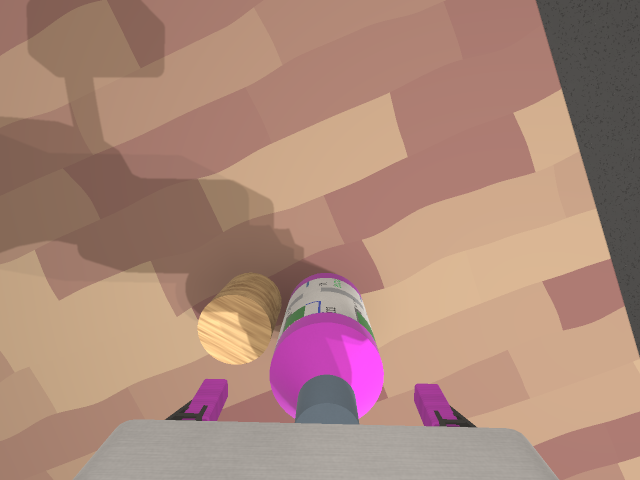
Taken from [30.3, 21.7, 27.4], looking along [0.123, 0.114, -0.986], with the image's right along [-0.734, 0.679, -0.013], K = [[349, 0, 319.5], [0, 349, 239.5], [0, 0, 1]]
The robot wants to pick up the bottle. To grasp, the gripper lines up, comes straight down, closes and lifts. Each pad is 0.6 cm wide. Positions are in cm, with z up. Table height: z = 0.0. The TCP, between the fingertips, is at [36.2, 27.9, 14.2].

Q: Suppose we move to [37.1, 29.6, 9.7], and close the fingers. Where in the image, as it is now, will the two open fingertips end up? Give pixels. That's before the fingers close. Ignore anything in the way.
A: [260, 371] and [400, 374]

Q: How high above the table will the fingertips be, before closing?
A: 9.7 cm

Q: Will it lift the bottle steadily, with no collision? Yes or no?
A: Yes
